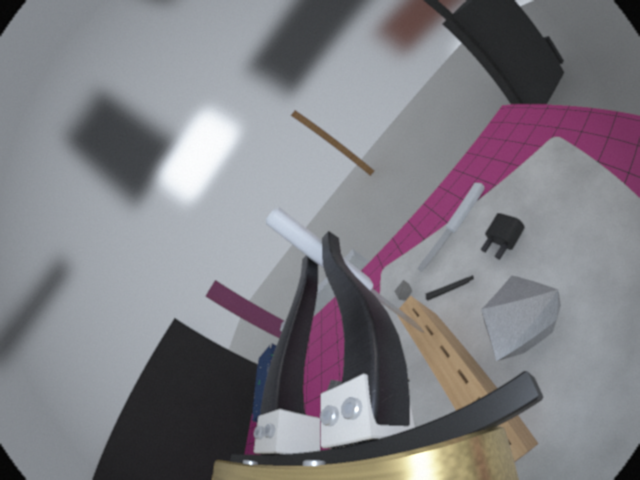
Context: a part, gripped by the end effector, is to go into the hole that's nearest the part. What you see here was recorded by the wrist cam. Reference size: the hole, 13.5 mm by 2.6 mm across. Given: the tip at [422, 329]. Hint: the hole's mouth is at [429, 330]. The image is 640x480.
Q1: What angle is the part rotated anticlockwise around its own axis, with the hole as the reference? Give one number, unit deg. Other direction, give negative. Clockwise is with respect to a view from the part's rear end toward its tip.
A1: 1
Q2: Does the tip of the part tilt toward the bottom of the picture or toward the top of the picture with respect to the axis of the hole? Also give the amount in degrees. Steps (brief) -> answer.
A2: Tip at [422, 329]
50 mm back along its center line: [383, 300]
If it were straight, that would be at [381, 304]
The difference has a component of 4.6 px toward the top of the picture
At about 1.42 px/mm, that's 4.6 / 1.42 = 3.2 mm
Its rear end leans asin(3.2 / 50) = 4° that way, so its tip points toward the bottom of the picture
Answer: Down, 4 degrees
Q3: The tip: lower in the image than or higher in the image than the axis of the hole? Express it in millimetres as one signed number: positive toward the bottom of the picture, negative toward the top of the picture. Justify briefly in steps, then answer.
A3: Tip at [422, 329], hole at [429, 330]
Gap along the axis ≈ 7.5 mm
Pushed straight in, it lands at [426, 332]
Its miss has a component of 3.2 px toward the bottom of the picture
Scale that way ≈ 1.2 px/mm
Offset = 3.2 / 1.2 = 2.7 mm
Answer: 2.7
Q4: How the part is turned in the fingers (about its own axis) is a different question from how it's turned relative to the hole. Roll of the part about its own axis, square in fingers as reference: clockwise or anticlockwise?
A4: Anticlockwise
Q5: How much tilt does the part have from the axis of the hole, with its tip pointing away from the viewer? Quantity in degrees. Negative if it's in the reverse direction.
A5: -1
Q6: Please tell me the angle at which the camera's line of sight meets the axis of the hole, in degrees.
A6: 41 degrees
